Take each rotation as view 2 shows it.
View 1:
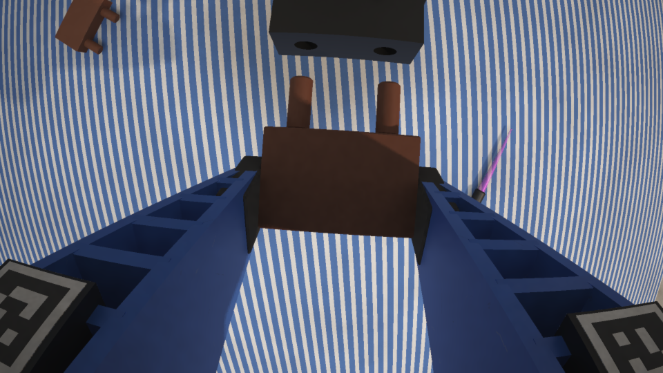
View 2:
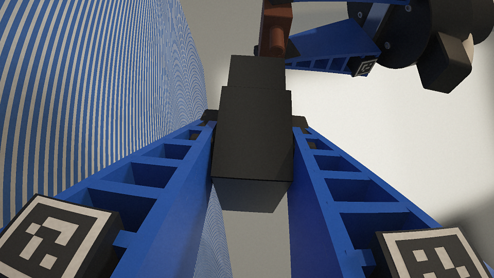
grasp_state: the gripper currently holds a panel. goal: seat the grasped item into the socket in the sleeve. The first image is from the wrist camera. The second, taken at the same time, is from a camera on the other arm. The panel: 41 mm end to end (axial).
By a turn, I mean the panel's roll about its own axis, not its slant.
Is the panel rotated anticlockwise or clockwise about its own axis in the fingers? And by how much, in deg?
0 deg

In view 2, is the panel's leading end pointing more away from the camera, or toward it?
toward
